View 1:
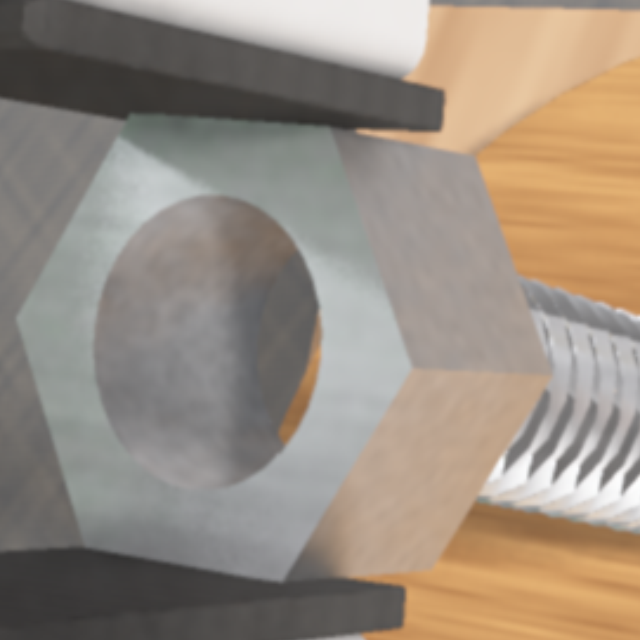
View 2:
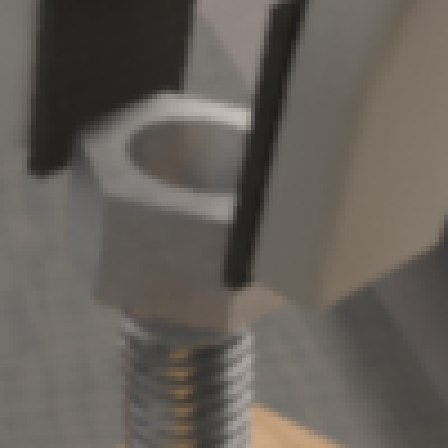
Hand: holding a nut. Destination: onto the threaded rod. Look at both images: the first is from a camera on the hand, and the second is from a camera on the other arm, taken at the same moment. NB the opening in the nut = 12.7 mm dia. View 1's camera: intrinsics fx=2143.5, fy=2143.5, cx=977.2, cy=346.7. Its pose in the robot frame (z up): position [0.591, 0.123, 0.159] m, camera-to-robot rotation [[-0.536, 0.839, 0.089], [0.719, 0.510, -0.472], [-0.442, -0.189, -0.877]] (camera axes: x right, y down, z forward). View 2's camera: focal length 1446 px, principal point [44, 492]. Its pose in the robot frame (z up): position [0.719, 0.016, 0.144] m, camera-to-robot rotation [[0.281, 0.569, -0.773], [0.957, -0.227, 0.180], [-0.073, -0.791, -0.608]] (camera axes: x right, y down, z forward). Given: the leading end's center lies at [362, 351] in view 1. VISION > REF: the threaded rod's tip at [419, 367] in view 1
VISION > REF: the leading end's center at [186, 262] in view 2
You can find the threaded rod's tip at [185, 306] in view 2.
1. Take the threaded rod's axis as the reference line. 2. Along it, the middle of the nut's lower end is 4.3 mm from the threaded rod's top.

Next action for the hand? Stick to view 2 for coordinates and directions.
Tilt the nut's rear end 9° left and 3° away from the camera, pivoting on its leading end. Then push it straight on.

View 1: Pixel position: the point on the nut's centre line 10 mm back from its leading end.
[207, 342]

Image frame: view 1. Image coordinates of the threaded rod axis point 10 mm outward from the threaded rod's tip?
[270, 327]

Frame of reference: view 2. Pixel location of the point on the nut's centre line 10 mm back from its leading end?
[203, 156]

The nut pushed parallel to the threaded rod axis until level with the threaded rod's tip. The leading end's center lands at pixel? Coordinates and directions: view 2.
[187, 305]

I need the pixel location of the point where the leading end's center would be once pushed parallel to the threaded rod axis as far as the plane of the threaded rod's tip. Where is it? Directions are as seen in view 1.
[422, 367]

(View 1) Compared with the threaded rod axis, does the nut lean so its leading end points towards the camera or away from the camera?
away

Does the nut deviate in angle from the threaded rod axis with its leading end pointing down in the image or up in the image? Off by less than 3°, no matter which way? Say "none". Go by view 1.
up

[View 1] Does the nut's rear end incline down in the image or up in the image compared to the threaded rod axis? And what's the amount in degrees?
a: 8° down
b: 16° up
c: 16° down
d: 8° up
a
